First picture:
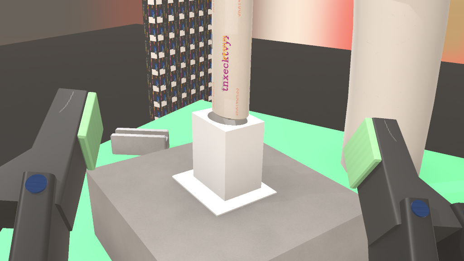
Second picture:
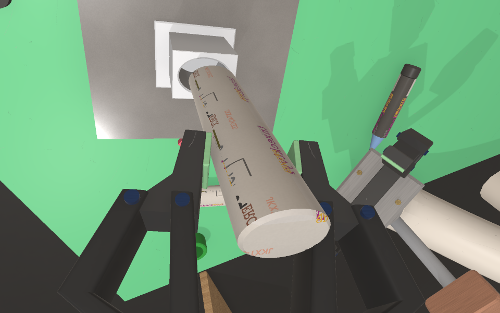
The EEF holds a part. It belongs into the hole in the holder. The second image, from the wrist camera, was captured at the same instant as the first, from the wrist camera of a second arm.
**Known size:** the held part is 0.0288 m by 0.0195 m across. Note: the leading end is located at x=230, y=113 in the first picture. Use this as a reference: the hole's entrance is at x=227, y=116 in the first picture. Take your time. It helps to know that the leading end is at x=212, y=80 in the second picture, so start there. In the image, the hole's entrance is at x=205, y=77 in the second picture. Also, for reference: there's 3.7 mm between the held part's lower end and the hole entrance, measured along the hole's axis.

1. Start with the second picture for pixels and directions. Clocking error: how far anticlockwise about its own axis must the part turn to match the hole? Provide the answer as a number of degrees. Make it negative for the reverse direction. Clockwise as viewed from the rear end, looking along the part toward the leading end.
-0.4
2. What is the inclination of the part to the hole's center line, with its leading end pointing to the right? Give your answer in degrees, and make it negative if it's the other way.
-0.5
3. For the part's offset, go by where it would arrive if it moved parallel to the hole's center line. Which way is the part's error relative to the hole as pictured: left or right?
Right
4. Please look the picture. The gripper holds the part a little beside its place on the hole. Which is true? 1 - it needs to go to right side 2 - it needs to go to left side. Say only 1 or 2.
2
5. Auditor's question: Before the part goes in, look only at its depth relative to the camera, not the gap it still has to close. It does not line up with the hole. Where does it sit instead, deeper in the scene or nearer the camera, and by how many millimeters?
Deeper in the scene, 3 mm
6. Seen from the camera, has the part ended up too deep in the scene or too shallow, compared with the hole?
Too deep
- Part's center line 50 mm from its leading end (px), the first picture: x=231, y=31
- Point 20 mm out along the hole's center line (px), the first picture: x=227, y=85
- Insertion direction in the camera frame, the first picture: [-0.02, 0.92, 0.39]
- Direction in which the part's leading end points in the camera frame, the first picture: [-0.02, 0.91, 0.41]
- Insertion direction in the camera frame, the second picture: [-0.26, -0.55, 0.80]
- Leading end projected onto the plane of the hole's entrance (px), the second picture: x=211, y=78
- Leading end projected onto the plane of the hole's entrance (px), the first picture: x=229, y=118
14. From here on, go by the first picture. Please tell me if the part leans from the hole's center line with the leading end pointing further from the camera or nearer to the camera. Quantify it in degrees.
Further, 0.9°
